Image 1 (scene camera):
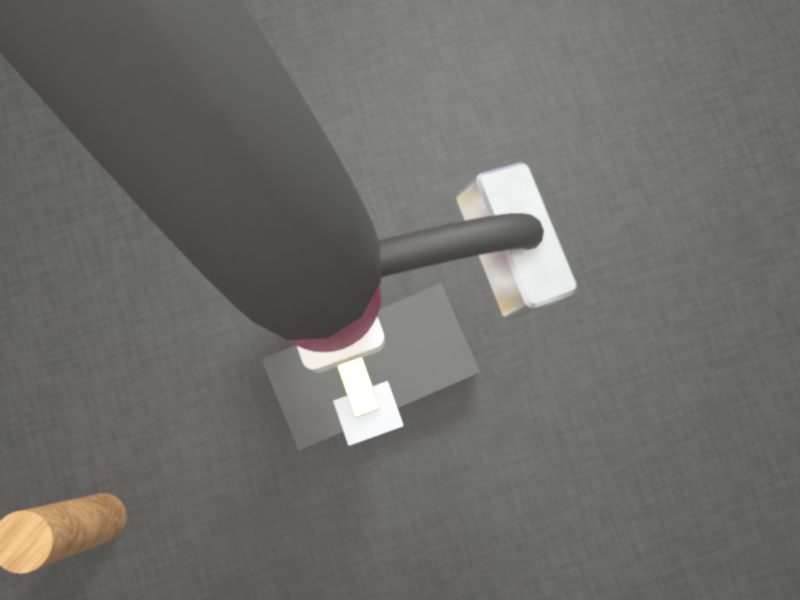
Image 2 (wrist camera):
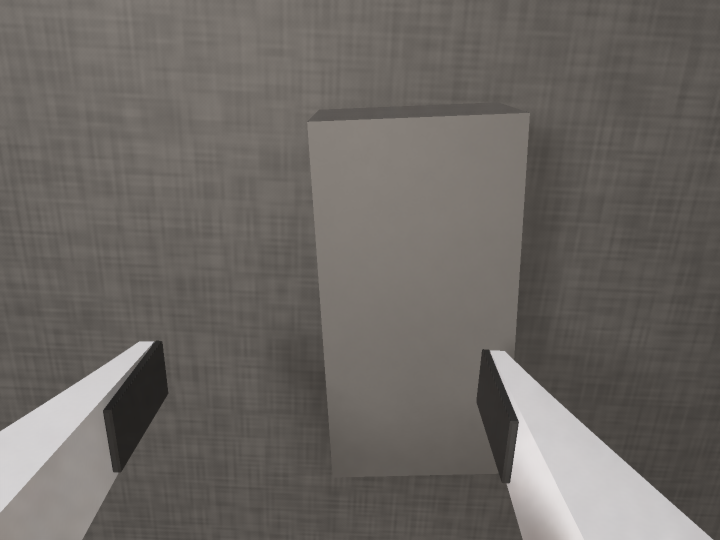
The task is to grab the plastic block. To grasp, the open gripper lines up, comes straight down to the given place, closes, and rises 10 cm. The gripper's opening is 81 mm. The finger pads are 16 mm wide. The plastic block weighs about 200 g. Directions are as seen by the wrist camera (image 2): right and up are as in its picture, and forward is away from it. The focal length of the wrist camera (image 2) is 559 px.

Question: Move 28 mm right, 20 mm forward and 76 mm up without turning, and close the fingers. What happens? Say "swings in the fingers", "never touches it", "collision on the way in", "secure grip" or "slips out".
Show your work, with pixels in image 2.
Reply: Open fingertips: [284, 98] and [559, 104]
Their height above the table: 8 mm
Way in: clear.
The fingers overlap it by 28 mm from their tips.
Width at the pads: 55 mm
Once gripped, the pads press on it head-on.
Weight: about 200 g
Center of mass: [413, 293], 54 mm horizontally from the middle of where it's gripped
The pads can hold that.
Answer: secure grip

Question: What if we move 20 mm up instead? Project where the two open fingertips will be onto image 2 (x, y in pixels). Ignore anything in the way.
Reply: [166, 289] and [478, 297]

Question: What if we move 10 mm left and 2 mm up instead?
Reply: [129, 358] and [441, 366]
